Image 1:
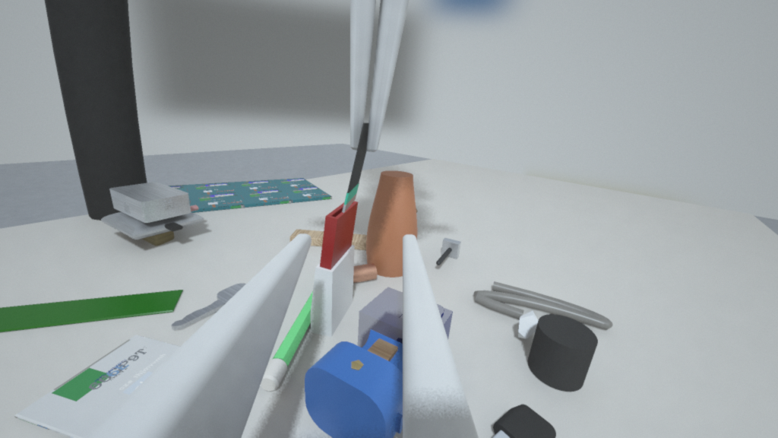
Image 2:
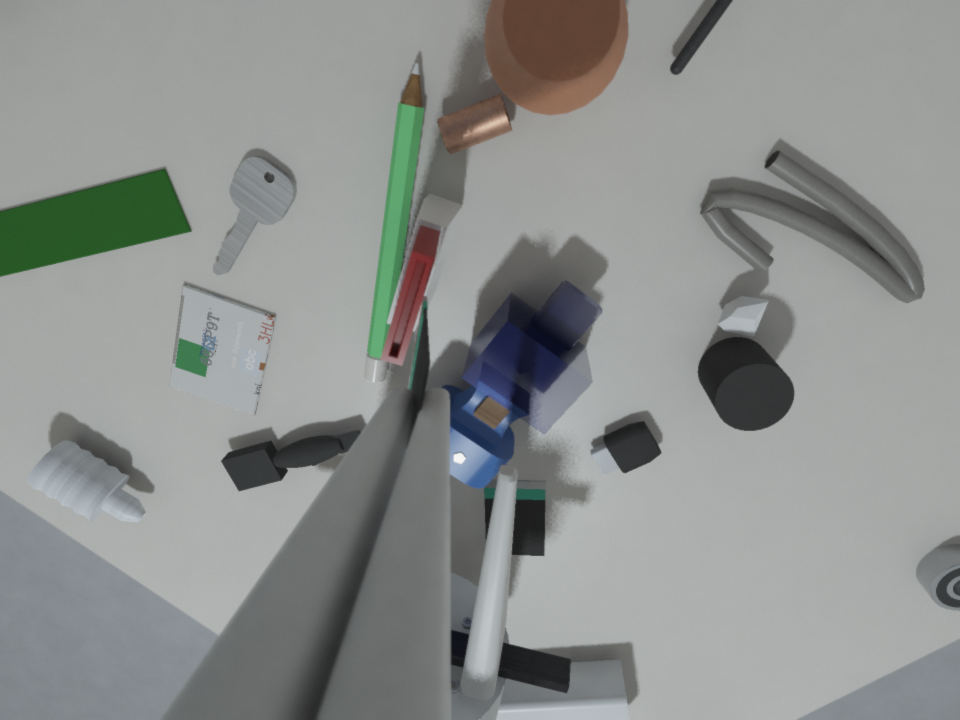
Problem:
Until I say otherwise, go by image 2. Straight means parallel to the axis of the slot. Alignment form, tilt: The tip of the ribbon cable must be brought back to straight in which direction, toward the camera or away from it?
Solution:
The tip must be brought back 3° toward the camera.

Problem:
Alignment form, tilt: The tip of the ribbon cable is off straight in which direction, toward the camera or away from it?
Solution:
The tip is off straight by 3° away from the camera.

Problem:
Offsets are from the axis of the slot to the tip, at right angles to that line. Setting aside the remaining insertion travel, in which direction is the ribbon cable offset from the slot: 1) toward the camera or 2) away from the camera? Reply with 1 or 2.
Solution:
2

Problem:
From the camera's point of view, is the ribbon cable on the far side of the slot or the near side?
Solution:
The far side

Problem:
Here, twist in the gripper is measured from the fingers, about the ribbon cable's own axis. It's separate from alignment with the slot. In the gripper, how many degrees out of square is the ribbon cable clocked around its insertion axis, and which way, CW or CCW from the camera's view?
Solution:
12° CW

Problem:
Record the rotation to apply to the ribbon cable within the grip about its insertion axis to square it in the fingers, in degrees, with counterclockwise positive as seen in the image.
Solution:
+12°

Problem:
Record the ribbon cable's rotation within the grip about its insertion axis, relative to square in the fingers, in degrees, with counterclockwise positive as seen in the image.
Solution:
-12°

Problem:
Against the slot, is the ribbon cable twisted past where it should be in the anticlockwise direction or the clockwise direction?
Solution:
anticlockwise

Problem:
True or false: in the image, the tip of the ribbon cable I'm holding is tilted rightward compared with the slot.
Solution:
False

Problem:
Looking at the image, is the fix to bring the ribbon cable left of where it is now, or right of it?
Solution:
The fix is to bring it left.

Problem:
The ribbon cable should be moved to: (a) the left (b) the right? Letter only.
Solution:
a
